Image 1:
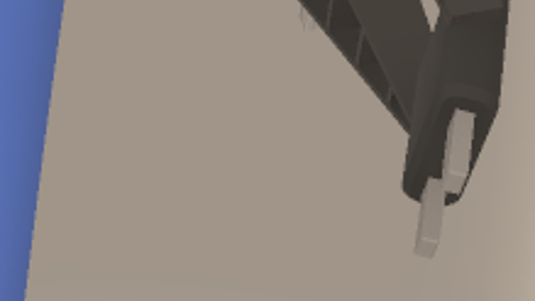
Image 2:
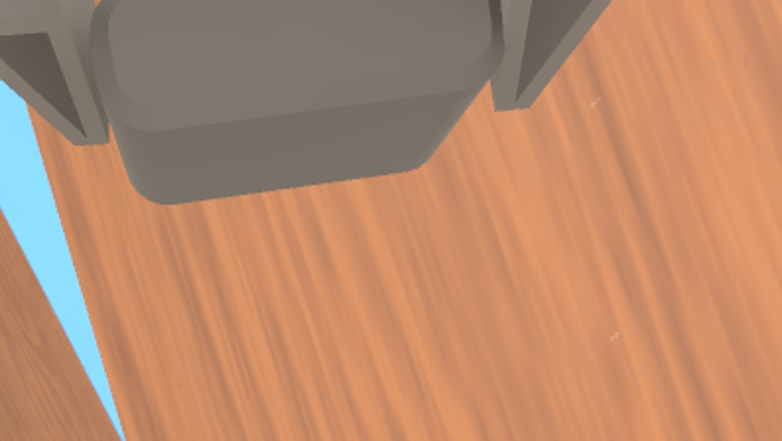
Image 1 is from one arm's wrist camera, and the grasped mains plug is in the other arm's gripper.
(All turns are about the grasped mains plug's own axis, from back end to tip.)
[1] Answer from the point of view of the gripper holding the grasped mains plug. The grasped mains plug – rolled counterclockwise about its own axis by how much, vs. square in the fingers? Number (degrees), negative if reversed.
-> +4
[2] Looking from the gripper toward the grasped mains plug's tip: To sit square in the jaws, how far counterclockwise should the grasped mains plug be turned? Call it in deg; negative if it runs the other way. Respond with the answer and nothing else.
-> -4
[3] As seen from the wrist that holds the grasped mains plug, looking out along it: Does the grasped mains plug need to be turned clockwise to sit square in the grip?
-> Yes
